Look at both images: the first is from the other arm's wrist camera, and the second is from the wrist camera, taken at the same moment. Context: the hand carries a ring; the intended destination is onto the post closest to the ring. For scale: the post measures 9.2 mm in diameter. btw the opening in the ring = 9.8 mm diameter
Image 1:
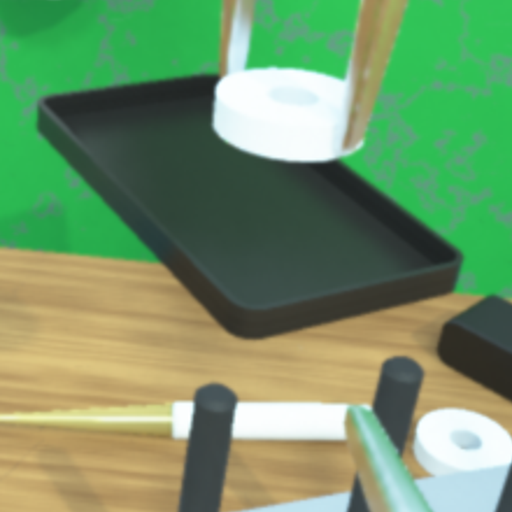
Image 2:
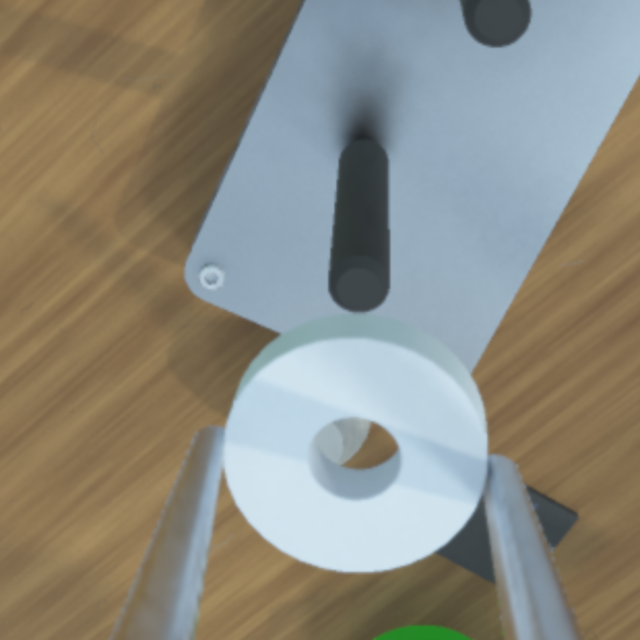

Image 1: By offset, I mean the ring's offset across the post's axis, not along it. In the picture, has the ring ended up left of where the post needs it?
No
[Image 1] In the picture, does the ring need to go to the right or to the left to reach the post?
It needs to go to the left.
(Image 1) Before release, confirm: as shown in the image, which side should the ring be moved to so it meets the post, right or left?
Left
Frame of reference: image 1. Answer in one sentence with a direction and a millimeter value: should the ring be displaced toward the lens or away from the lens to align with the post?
It should be displaced 6 mm toward the lens.
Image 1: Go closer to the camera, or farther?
Closer.
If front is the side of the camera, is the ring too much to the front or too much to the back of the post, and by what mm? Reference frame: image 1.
Too much to the back, 6 mm.
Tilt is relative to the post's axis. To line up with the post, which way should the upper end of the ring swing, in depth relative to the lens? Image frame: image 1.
Toward the lens
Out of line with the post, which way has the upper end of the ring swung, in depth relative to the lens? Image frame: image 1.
Away from the lens
